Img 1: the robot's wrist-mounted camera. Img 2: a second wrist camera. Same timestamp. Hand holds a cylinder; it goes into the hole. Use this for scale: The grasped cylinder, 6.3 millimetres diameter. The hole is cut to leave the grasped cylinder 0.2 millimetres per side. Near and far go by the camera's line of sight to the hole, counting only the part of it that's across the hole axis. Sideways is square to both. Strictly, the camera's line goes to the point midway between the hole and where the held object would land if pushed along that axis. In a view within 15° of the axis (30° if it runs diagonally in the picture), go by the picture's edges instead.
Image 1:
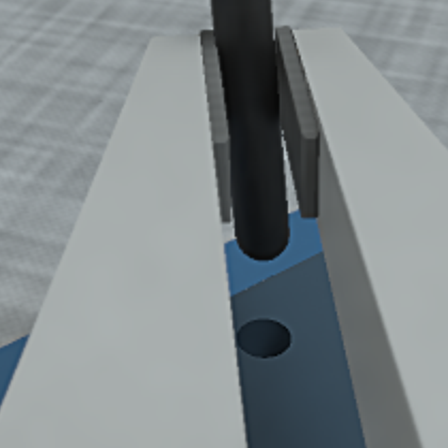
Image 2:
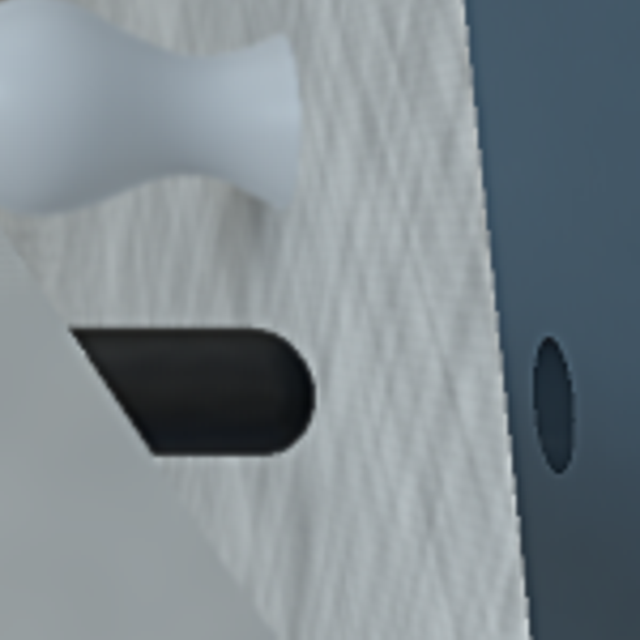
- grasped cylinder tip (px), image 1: (264, 254)
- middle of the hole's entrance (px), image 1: (263, 338)
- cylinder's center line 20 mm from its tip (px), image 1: (250, 106)
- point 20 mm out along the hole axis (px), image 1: (261, 200)
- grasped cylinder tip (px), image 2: (313, 391)
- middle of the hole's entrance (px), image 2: (553, 404)
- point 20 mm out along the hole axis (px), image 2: (178, 379)
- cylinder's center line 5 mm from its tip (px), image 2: (219, 391)
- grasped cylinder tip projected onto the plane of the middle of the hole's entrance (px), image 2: (557, 408)
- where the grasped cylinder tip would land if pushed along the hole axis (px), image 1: (265, 341)
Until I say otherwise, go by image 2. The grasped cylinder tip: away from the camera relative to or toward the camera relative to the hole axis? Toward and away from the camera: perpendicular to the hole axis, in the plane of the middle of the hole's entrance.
toward
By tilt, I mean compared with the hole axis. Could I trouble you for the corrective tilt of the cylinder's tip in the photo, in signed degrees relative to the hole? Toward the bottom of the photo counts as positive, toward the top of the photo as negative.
+3°
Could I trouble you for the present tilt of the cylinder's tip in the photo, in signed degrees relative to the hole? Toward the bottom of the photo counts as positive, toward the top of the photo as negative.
-3°
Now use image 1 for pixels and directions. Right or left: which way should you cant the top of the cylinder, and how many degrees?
Right, 4 degrees
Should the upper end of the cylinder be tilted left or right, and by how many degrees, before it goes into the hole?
Right, 4 degrees
